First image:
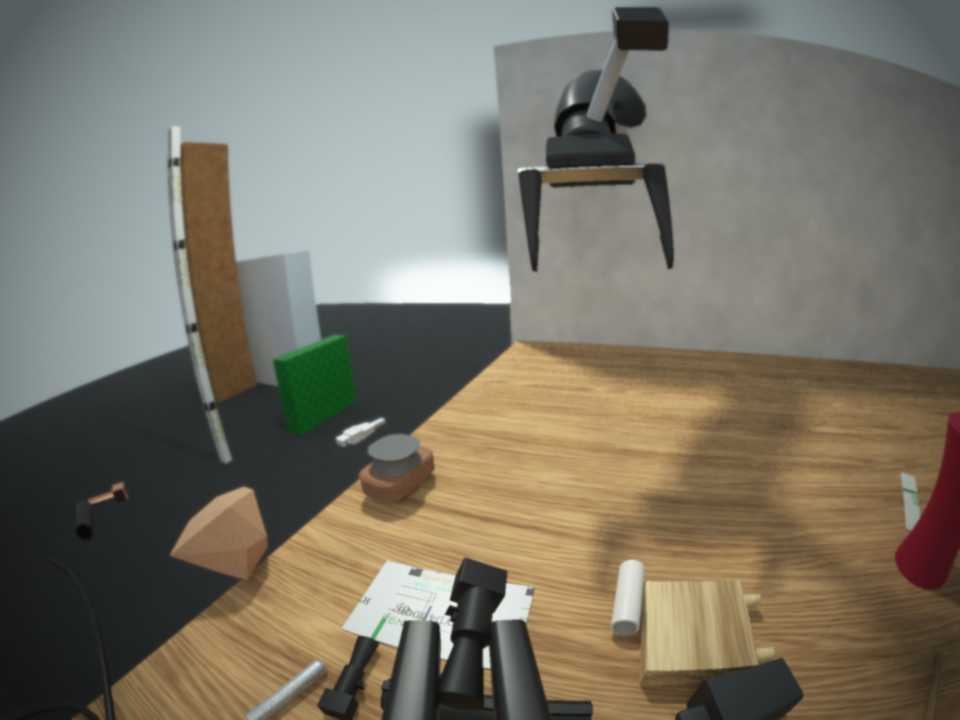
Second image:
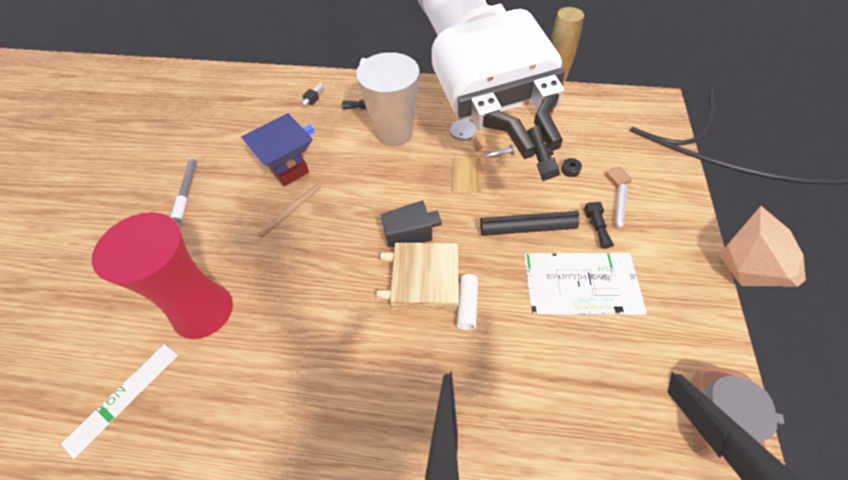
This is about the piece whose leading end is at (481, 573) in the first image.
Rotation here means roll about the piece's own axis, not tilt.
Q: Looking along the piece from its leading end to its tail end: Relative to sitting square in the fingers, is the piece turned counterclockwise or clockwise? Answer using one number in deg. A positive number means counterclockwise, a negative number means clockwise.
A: +19
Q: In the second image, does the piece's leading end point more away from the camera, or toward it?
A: Toward
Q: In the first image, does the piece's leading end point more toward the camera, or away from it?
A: Away
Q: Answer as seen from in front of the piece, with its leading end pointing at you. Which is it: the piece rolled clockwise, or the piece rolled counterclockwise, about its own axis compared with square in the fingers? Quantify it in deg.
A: 19 degrees counterclockwise
